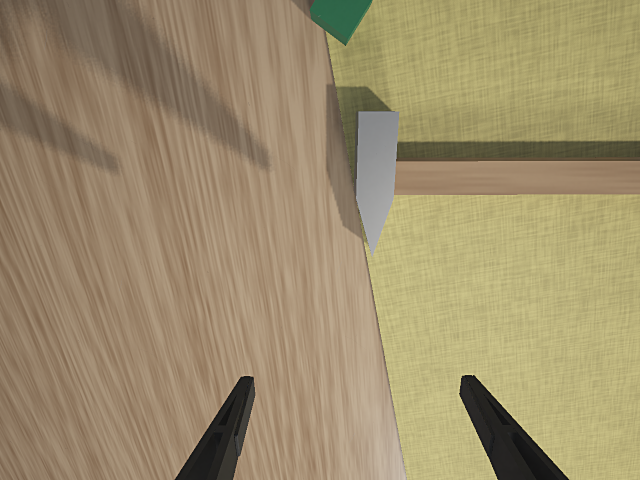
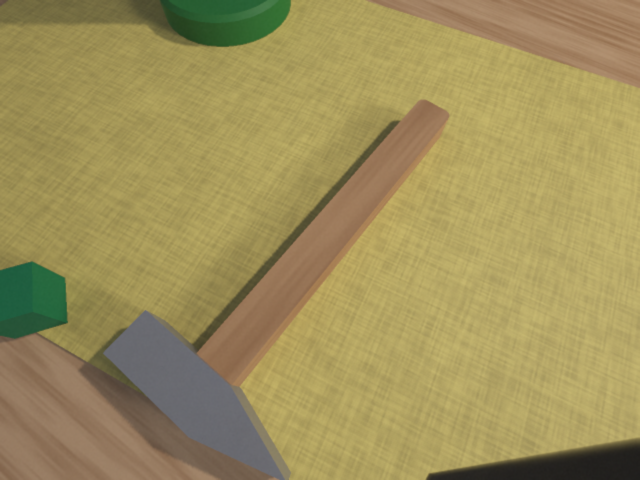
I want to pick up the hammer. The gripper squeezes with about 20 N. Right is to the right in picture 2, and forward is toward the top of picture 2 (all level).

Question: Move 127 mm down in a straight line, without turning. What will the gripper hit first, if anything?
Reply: The table
